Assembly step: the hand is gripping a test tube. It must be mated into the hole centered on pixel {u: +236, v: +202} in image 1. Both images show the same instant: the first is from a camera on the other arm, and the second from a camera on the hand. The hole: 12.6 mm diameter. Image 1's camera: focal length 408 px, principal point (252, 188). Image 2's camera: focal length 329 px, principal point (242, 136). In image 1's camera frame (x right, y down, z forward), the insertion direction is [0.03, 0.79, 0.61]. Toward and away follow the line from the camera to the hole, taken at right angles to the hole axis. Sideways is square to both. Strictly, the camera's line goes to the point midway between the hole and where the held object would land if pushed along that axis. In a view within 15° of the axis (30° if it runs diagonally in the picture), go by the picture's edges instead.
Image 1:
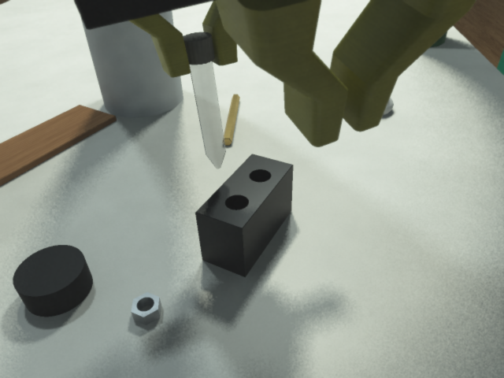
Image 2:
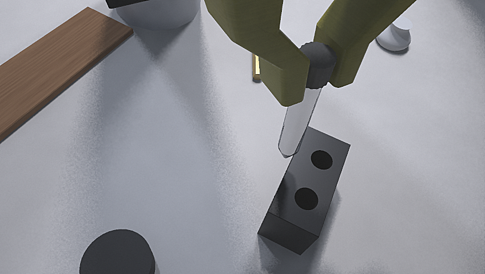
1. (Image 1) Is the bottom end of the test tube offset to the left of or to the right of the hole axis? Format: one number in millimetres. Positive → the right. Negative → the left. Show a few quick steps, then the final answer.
Tip at (218, 167), hole at (236, 202)
Gap along the axis ≈ 8.2 mm
Pushed straight in, it lands at (219, 179)
Its miss has a component of 15.6 px to the left
Scale that way ≈ 1.85 px/mm
Offset = 15.6 / 1.85 = 8.4 mm
So: -8.4
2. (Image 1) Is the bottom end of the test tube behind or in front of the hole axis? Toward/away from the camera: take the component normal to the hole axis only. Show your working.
Image 1: tip at (218, 167), hole at (236, 202)
Image 2: tip at (285, 156), hole at (306, 198)
Let g be the gap along the axis, d the offset away from image 1's camera, and s the offset to the right in image 1
s ≈ -8.4 mm
In image 1 it looks 19.8 mm out along the axis: 0.77 g + 0.63 d + 0.02 s = 19.8
In image 2 it looks -21.1 mm across the axis (right is positive): -0.71 d + 0.71 s = -21.1
Solving: g = 8.5 mm, d = 21.3 mm
So: Behind
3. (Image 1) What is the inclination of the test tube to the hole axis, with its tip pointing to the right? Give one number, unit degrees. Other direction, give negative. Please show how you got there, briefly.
Tip at (218, 167)
50 mm back along its center line: (203, 80)
If it were straight, that would be at (209, 80)
The difference has a component of 6.3 px to the left
At about 2.11 px/mm, that's 6.3 / 2.11 = 3.0 mm
Its rear end leans asin(3.0 / 50) = 3° that way, so its tip points to the right
So: 3
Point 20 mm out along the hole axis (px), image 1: (234, 170)
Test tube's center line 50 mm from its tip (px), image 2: (305, 93)
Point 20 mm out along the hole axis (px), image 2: (317, 181)
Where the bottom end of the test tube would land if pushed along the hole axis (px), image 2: (282, 163)
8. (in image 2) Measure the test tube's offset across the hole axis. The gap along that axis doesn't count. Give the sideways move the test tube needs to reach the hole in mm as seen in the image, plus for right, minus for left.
+19.9 mm
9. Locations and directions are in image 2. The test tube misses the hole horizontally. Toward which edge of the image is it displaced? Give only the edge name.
left
